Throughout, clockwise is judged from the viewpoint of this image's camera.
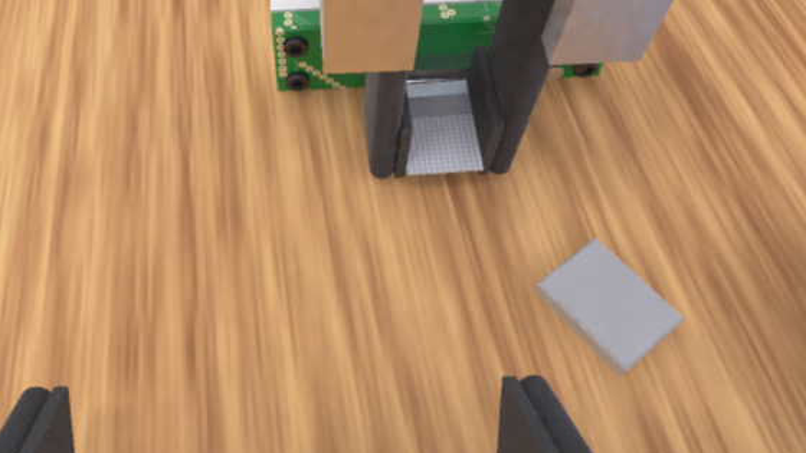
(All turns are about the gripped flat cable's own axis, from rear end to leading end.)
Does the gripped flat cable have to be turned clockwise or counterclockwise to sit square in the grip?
clockwise

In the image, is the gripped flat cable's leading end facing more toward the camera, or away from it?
away
